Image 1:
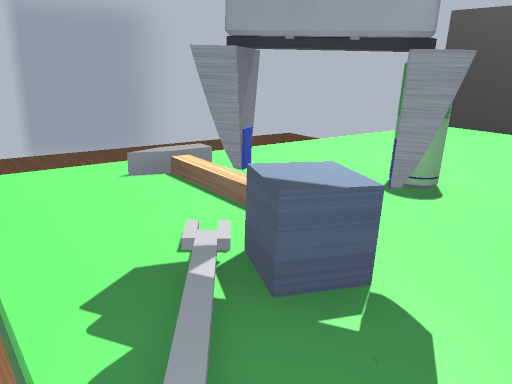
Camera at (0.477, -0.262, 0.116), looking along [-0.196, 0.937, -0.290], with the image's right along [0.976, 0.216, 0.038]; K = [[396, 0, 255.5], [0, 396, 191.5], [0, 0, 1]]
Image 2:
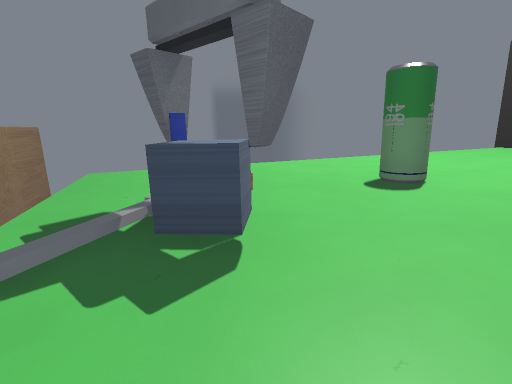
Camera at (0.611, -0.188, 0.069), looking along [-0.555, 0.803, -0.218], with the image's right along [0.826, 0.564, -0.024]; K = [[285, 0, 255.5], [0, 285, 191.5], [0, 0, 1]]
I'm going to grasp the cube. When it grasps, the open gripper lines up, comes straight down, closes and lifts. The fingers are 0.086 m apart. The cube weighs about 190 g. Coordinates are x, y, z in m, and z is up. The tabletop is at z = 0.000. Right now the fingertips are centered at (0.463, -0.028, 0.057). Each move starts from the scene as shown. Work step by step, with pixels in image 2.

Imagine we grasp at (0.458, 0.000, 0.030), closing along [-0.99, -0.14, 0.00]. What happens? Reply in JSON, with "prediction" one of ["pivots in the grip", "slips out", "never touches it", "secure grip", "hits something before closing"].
Open fingertips: (193, 172) and (280, 177)
Their height above the table: 0.030 m
Way in: clear.
The fingers overlap it by 0.030 m from their tips.
They meet a corner or a slope.
That's too steep for friction to hold.
Answer: {"prediction": "slips out"}

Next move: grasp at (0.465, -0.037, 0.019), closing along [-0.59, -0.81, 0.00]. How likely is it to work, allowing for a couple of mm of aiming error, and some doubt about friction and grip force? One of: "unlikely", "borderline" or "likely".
Open fingertips: (149, 203) and (264, 191)
Their height above the table: 0.019 m
Way in: clear.
The fingers overlap it by 0.041 m from their tips.
Width at the pads: 0.074 m
Once gripped, the pads press on it head-on.
Weight: about 190 g
Center of mass: (206, 182), 0.004 m horizontally from the middle of where it's gripped
The pads can hold that.
Answer: likely

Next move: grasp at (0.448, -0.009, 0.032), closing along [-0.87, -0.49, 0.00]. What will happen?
Open fingertips: (168, 173) and (267, 172)
Their height above the table: 0.032 m
Way in: clear.
The fingers overlap it by 0.028 m from their tips.
Width at the pads: 0.059 m
Once gripped, the pads press on it head-on.
Weight: about 190 g
Center of mass: (206, 182), 0.029 m horizontally from the middle of where it's gripped
The pads can hold that.
Answer: It's held firmly, and lifts cleanly.

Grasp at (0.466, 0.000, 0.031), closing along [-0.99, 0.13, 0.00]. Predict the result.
Open fingertips: (208, 170) and (282, 179)
Their height above the table: 0.031 m
Way in: clear.
The fingers overlap it by 0.029 m from their tips.
They meet a corner or a slope.
That's too steep for friction to hold.
Answer: It slips out as the fingers close.

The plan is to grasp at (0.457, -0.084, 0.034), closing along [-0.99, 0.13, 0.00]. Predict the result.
Open fingertips: (116, 181) and (187, 198)
Their height above the table: 0.034 m
Way in: clear.
The fingers overlap it by 0.027 m from their tips.
They meet a corner or a slope.
That's too steep for friction to hold.
Answer: It slips out as the fingers close.

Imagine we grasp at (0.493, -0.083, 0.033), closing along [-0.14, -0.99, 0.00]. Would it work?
Open fingertips: (107, 213) and (243, 183)
Their height above the table: 0.033 m
Way in: a finger hits the cube at (240, 142).
Answer: No.
